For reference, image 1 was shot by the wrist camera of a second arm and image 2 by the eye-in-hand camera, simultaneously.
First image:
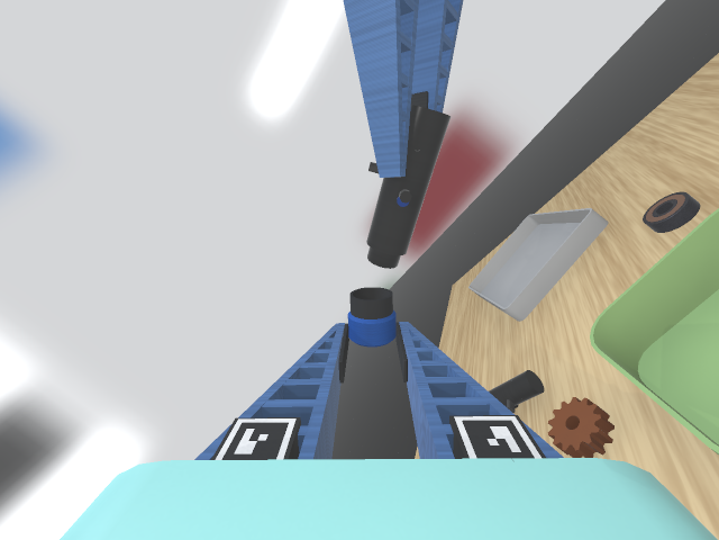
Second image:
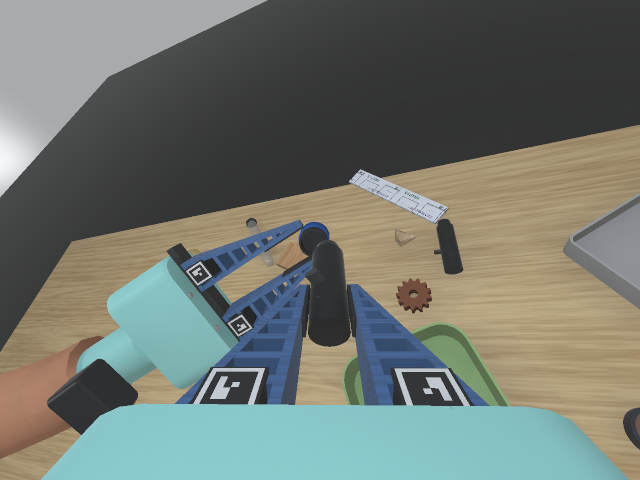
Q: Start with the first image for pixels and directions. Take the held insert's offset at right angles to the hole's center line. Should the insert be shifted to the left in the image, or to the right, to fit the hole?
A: It should be shifted to the left.
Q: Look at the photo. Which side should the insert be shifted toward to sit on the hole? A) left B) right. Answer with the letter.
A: A
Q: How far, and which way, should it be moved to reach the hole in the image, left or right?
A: 6 mm left
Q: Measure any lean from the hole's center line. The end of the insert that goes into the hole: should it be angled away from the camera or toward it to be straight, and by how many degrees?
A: Toward the camera, 9°
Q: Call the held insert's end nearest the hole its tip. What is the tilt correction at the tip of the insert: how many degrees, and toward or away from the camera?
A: 9° toward the camera
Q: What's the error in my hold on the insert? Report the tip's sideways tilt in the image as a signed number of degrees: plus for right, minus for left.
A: -16°
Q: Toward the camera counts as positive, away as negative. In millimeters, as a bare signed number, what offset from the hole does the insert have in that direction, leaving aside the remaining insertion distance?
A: -9
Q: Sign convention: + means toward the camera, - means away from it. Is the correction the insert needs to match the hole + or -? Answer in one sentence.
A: The correction is +.
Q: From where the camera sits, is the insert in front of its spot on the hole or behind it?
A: behind
